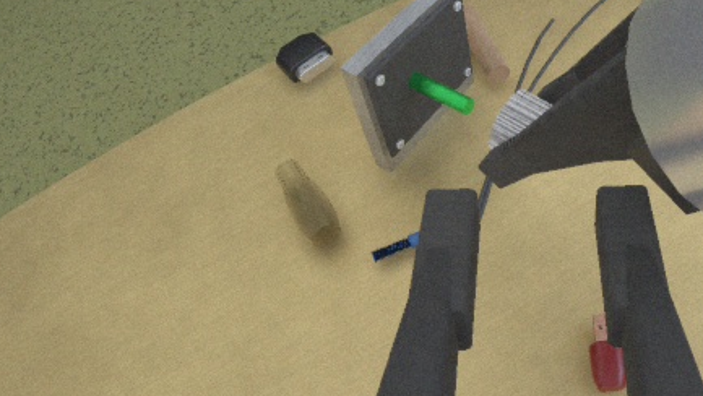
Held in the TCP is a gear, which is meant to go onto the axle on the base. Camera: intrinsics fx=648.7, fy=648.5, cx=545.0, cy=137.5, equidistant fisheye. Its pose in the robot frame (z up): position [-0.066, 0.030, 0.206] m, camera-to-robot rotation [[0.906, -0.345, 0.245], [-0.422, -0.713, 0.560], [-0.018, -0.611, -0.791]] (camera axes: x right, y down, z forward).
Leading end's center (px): [507, 119]
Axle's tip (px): [469, 107]
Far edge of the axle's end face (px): [472, 108]
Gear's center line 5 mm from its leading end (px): [518, 125]
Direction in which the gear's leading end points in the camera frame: [-0.85, -0.47, 0.24]
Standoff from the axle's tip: 27.1 mm
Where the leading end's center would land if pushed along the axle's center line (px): [450, 92]
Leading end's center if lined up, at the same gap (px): [522, 133]

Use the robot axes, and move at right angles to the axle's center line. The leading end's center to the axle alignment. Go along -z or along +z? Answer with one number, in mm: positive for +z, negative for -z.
-18.0

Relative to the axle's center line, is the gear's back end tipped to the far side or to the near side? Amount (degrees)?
Far side, 6 degrees

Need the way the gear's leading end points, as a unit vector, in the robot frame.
[-0.55, 0.83, 0.11]

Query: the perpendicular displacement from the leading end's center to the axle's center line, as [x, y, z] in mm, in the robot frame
[7.6, 4.9, -18.0]

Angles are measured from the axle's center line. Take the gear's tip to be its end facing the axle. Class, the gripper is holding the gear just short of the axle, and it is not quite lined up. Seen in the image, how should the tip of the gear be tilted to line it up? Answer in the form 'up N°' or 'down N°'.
down 3°

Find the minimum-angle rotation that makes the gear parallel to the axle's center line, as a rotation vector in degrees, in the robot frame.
[-5, -4, -1]

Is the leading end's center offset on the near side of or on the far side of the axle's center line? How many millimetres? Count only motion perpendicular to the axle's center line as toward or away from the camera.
Near side, 20.1 mm
